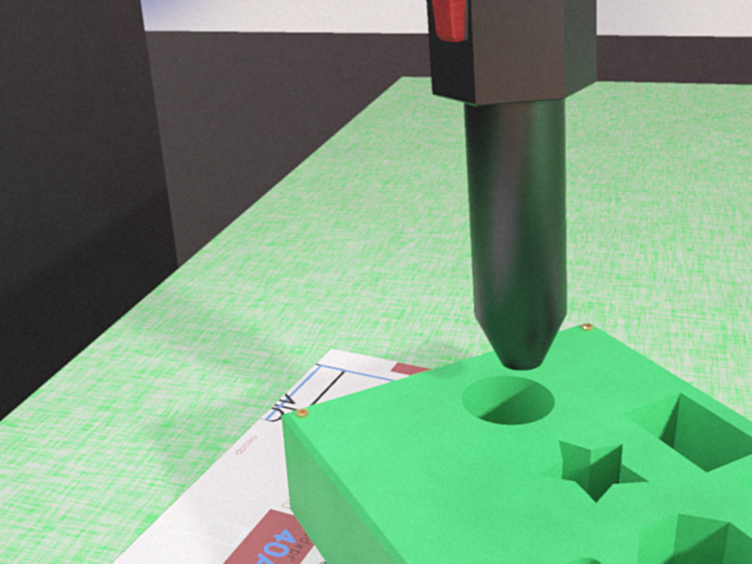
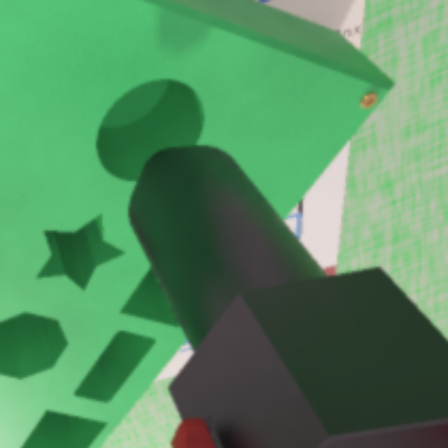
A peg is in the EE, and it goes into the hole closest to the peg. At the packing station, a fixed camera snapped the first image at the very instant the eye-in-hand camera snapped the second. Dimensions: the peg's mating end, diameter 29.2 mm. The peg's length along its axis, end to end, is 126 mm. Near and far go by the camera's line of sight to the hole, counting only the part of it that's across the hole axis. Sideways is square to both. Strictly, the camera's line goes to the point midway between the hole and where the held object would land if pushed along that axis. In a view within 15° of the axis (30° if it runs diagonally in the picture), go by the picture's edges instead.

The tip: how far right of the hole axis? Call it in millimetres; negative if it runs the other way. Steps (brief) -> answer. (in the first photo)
Tip at (521, 361), hole at (507, 399)
Gap along the axis ≈ 15.1 mm
Pushed straight in, it lands at (520, 401)
Its miss has a component of 12.6 px right
Scale that way ≈ 3.05 px/mm
Offset = 12.6 / 3.05 = 4.1 mm
Answer: +4.1
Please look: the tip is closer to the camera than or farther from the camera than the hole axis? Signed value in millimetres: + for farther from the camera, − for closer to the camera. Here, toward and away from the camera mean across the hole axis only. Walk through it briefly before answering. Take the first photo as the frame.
The first photo: tip at (521, 361), hole at (507, 399)
The second photo: tip at (165, 170), hole at (149, 133)
Let g be the gap along the axis, d the offset away from the first photo's camera, and s the offset to the right in the first photo
s ≈ 4.1 mm
In the first photo it looks 12.4 mm out along the axis: 0.85 g + 0.53 d = 12.4
In the second photo it looks -0.8 mm across the axis (right is positive): 1.0 d - 0.02 s = -0.8
Solving: g = 15.0 mm, d = -0.7 mm
Answer: -0.7
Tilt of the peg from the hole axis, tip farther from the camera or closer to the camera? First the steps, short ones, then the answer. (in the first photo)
If it were straight, the peg would be seen about 60° from end-on
It's seen about 63° from end-on
Its back end leans 63 - 60 = 3° farther from the camera, so its tip points closer to the camera
Answer: closer
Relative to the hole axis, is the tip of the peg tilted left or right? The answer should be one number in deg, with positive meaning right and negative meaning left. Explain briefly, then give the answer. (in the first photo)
Tip at (521, 361)
50 mm back along its center line: (517, 214)
If it were straight, that would be at (526, 216)
The difference has a component of 9.2 px left
At about 3.35 px/mm, that's 9.2 / 3.35 = 2.7 mm
Its back end leans asin(2.7 / 50) = 3° that way, so its tip points right
Answer: +3
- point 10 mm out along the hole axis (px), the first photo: (508, 373)
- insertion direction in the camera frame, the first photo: [0.04, 0.91, 0.42]
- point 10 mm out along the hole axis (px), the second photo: (158, 149)
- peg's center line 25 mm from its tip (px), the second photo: (192, 213)
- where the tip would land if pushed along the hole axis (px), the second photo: (152, 145)
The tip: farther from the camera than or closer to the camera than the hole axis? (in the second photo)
farther
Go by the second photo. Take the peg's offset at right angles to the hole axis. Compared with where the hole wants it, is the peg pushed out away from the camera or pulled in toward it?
Pushed out
